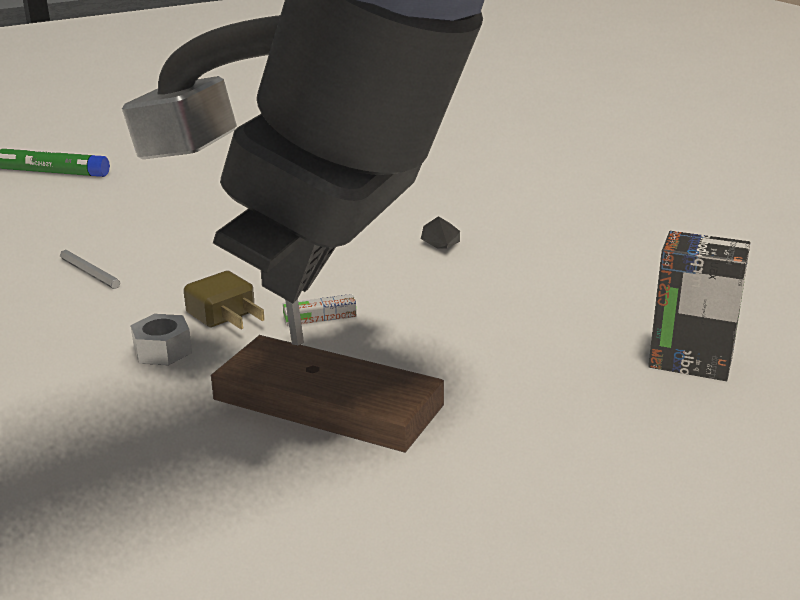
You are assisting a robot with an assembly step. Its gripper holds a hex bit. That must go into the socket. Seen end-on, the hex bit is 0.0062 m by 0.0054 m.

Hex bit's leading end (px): (297, 342)
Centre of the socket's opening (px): (312, 369)
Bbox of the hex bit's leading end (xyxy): [291, 338, 304, 346]
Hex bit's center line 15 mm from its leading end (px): (293, 313)
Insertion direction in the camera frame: [0.01, 0.89, 0.46]
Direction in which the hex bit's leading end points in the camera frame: [0.06, 0.84, 0.54]
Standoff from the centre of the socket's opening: 1.44 cm
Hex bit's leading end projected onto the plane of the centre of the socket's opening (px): (299, 370)
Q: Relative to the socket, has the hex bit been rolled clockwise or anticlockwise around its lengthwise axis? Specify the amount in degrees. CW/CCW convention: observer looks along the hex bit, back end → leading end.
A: Unclear from this view: somewhere between 4.0° clockwise and 29.0° anticlockwise. A closer look or another angle would help.
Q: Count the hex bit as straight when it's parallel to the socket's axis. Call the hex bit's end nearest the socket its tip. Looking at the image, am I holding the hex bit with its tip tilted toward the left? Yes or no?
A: No
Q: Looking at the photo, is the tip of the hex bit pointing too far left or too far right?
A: It's pointing too far right.
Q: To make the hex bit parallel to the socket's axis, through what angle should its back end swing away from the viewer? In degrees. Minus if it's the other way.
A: 5.0
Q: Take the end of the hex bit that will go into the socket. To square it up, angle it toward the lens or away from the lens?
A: Toward the lens
